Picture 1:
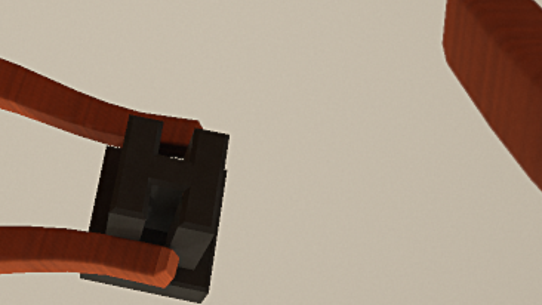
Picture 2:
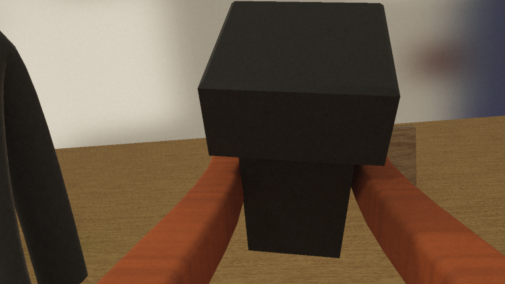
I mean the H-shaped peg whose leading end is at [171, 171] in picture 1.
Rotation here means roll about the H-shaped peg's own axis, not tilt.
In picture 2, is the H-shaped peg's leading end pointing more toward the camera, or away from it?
Away
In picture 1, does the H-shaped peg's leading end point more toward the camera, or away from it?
Toward
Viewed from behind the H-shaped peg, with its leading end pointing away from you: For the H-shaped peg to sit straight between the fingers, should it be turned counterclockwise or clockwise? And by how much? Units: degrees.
Counterclockwise, 5.7°
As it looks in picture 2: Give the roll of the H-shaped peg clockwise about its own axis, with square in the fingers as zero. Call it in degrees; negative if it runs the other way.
5.7
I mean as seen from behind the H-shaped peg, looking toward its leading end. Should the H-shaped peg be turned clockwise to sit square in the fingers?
No
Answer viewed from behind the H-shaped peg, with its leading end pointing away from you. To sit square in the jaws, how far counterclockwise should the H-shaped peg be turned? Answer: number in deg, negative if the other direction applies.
5.7
